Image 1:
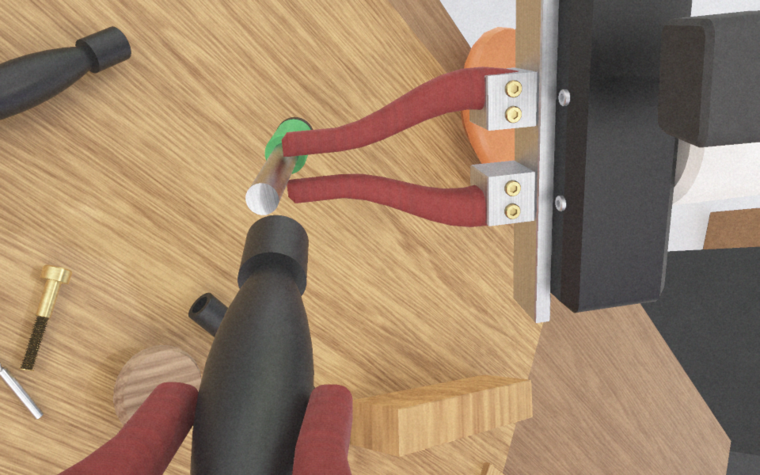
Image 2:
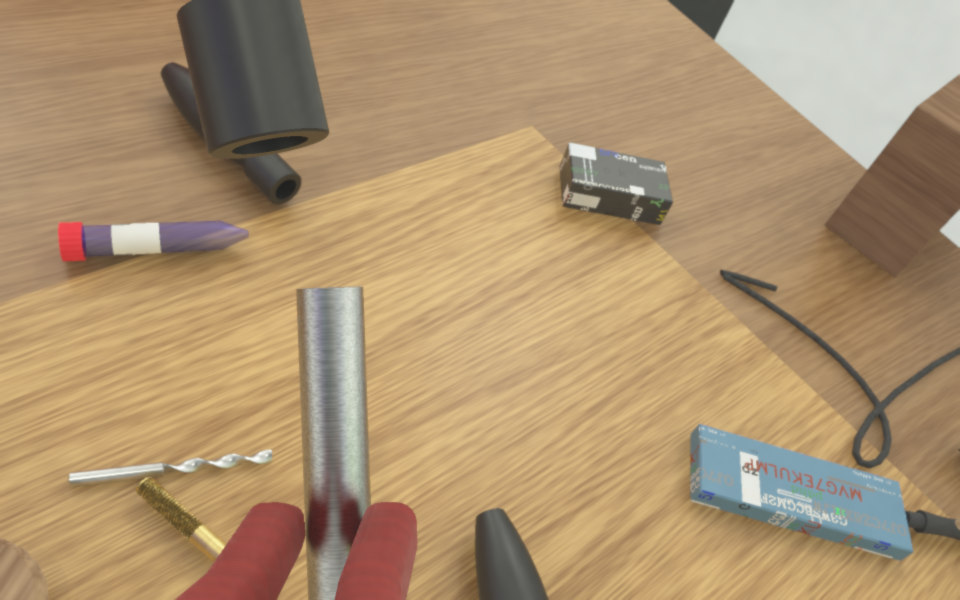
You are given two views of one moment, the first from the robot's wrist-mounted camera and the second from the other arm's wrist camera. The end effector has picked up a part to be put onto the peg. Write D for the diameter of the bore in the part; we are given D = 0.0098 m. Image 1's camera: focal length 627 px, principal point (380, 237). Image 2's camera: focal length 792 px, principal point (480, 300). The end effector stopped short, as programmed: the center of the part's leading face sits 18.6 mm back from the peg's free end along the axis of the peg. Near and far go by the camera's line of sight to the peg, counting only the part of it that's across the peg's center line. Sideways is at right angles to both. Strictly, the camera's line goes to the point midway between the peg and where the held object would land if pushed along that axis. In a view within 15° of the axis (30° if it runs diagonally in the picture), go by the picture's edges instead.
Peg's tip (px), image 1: (262, 199)
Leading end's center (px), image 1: (277, 241)
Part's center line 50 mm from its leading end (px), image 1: (258, 383)
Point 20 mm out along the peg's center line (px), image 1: (249, 223)
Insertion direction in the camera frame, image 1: [-0.02, -0.35, 0.93]
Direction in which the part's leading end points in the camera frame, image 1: [-0.07, -0.51, 0.86]
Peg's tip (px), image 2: (329, 287)
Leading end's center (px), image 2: (270, 145)
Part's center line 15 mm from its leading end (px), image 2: (244, 28)
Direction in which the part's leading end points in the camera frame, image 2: [0.20, 0.98, 0.07]
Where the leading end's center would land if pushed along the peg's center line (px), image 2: (276, 290)
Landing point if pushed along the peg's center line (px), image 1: (286, 217)

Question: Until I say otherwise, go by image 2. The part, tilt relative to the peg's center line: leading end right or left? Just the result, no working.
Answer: Right

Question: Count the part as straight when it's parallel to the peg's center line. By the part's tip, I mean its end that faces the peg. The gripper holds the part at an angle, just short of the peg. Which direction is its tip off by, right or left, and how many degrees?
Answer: Right, 10.3 degrees

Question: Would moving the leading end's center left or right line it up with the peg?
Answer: Right

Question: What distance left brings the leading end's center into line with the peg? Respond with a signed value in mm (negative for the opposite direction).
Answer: -7

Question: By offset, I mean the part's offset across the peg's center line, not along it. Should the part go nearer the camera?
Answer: No

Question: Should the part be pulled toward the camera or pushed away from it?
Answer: pushed
